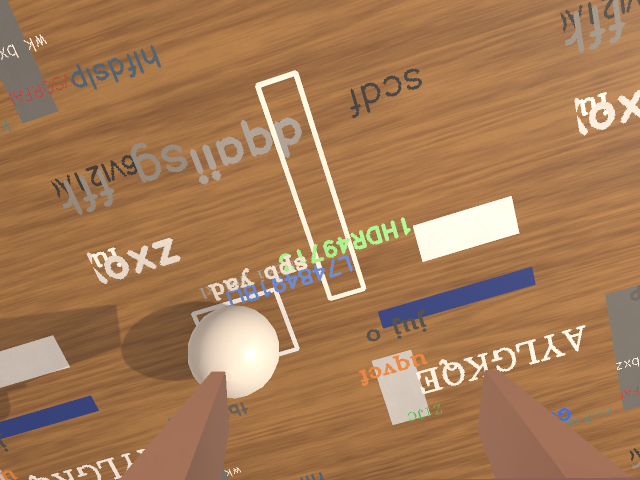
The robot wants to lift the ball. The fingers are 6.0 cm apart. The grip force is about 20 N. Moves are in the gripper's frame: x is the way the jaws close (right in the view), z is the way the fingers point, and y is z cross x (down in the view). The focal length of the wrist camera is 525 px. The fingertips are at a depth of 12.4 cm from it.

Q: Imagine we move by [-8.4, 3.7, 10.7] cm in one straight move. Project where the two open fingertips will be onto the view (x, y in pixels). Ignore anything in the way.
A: [81, 327] and [214, 327]

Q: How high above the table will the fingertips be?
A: -0.9 cm

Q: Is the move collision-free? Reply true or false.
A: false

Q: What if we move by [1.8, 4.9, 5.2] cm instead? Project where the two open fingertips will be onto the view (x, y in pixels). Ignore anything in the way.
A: [306, 428] and [472, 427]

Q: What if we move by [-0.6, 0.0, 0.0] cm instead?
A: [202, 401] and [456, 400]

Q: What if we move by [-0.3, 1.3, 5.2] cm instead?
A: [243, 340] and [419, 339]

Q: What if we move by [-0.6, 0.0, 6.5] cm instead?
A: [239, 289] and [409, 289]
